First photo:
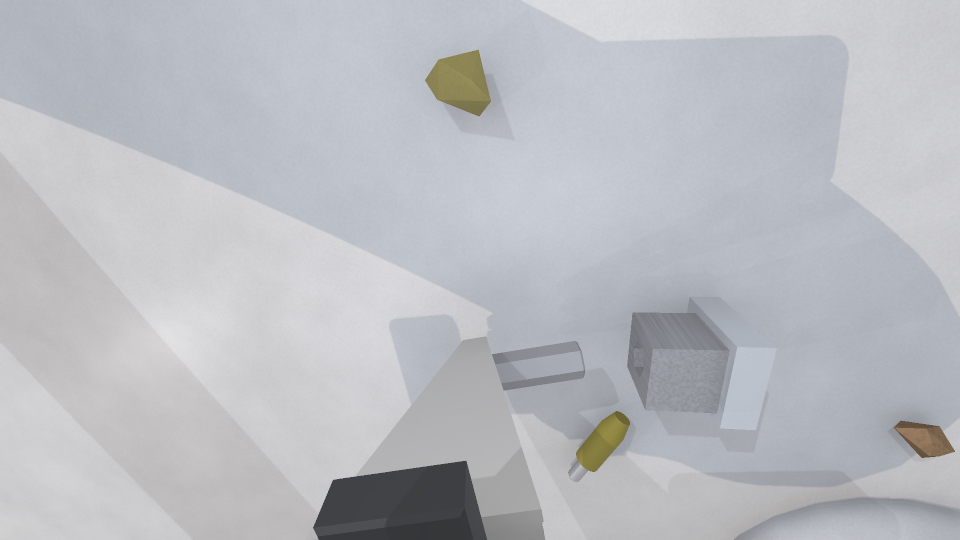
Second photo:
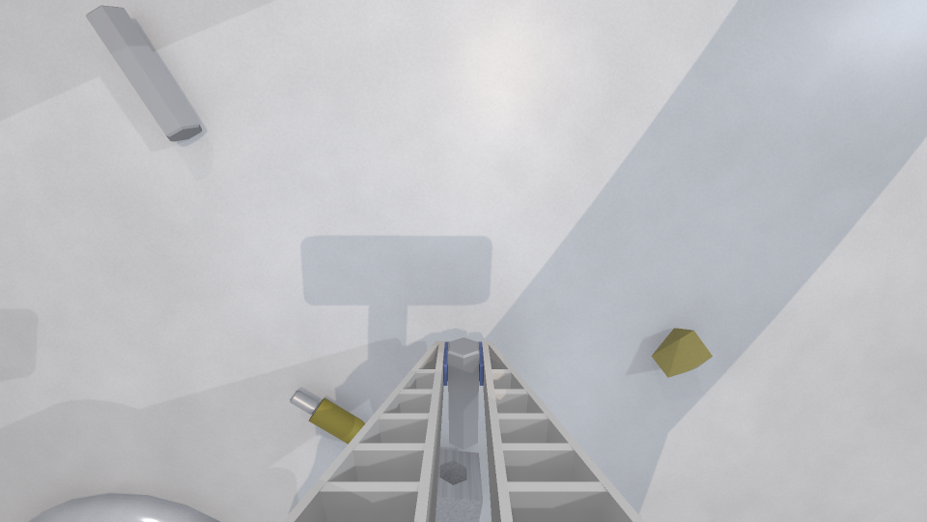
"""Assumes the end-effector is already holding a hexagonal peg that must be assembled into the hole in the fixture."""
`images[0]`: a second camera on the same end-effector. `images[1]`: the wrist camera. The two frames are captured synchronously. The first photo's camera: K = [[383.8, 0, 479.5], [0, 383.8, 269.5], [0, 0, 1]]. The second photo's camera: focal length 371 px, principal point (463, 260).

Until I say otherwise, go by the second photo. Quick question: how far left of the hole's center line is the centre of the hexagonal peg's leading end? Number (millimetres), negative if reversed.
-1.7
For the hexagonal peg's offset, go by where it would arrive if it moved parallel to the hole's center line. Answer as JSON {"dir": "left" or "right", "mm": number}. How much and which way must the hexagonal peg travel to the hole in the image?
{"dir": "left", "mm": 1.7}
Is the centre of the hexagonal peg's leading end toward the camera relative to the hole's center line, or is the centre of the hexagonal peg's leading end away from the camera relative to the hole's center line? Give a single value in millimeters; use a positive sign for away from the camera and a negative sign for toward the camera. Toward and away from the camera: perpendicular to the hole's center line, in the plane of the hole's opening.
-3.1
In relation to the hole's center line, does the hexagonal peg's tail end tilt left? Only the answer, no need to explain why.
Yes
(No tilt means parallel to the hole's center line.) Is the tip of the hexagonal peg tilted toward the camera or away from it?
away
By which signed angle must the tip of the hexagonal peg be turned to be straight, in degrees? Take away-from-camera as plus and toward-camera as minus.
-8°
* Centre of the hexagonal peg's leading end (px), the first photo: (581, 359)
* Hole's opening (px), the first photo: (638, 358)
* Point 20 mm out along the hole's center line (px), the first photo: (575, 356)
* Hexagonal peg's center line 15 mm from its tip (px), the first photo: (534, 366)
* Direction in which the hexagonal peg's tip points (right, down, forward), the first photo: [0.98, -0.17, -0.06]
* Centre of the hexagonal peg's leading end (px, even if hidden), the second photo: (463, 437)
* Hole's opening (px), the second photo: (453, 472)
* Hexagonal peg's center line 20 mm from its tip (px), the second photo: (463, 393)
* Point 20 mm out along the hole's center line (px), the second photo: (460, 428)
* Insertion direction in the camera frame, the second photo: [-0.14, 0.96, 0.23]
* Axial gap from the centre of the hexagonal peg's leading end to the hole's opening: 18.6 mm
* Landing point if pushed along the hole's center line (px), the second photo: (456, 479)
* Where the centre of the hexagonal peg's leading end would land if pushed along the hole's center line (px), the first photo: (641, 360)
